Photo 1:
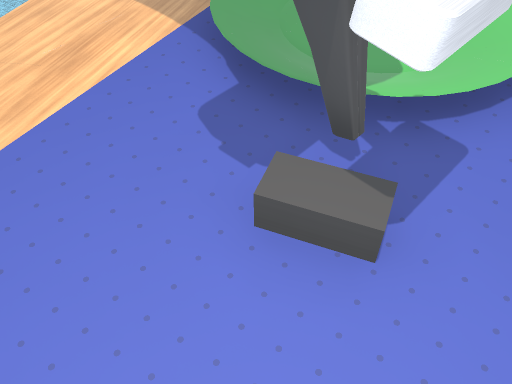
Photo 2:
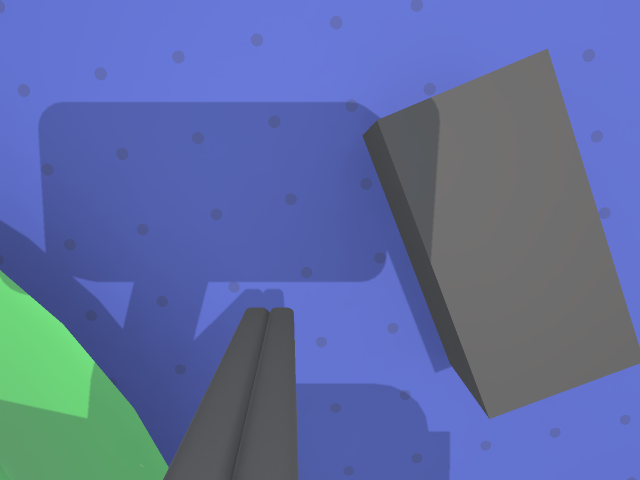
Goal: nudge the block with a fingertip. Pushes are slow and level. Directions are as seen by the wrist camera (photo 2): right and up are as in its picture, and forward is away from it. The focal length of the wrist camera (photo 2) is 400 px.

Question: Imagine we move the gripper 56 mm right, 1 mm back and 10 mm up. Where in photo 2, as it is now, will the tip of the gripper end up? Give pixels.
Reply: (542, 287)

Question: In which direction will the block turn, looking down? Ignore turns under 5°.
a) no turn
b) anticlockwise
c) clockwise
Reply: b

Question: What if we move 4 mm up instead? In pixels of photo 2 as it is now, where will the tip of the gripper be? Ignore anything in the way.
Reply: (271, 316)

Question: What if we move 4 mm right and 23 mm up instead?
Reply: (290, 226)
